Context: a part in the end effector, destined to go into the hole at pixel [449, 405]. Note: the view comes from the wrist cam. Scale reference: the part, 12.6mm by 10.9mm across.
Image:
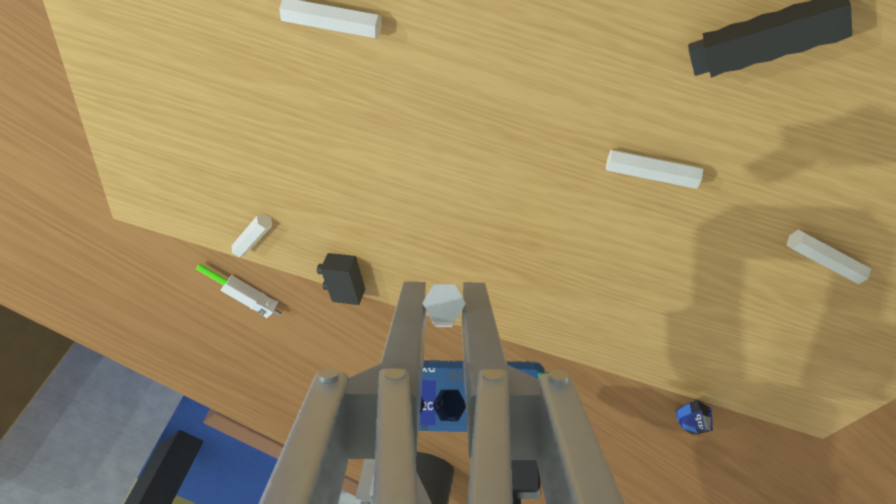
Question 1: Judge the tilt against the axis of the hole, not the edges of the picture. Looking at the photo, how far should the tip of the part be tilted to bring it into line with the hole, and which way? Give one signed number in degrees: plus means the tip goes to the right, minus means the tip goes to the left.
9°
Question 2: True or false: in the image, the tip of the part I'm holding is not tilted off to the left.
False
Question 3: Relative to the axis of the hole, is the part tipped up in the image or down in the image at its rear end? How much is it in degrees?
0°
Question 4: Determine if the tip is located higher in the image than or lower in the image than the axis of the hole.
Higher
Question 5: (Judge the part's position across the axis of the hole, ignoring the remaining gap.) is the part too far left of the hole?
yes
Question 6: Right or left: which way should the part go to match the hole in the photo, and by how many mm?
Right, 2.1 mm
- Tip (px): (443,312)
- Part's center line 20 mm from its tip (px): (443,309)
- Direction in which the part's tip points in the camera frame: [-0.02, 0.14, 0.99]
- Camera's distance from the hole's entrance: 22.6 cm
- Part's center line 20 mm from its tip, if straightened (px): (435,308)
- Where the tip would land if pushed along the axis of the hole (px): (444,312)
